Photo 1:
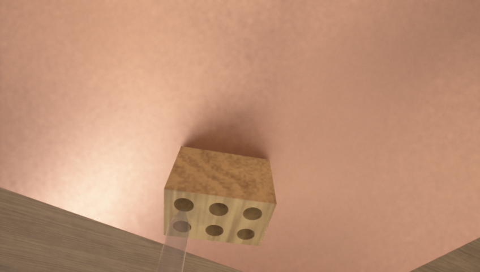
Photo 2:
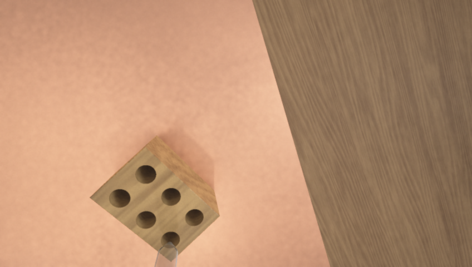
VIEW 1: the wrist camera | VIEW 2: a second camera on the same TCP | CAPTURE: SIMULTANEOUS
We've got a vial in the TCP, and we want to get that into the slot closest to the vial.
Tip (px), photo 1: [182, 210]
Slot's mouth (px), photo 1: [183, 205]
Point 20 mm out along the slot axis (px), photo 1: [176, 231]
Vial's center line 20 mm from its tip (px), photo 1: [176, 239]
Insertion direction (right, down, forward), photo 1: [0.00, -0.53, 0.85]
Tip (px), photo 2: [169, 243]
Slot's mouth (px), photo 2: [170, 240]
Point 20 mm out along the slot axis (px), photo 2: [167, 259]
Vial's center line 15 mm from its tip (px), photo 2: [167, 257]
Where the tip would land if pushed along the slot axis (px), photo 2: [170, 240]
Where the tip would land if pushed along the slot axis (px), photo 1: [183, 204]
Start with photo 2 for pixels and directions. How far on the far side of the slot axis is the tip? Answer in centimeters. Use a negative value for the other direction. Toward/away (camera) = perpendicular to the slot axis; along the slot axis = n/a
0.01
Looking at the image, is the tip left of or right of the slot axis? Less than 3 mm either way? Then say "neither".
neither
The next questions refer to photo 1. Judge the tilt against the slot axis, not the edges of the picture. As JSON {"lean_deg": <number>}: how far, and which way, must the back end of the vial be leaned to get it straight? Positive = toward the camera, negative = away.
{"lean_deg": 3}
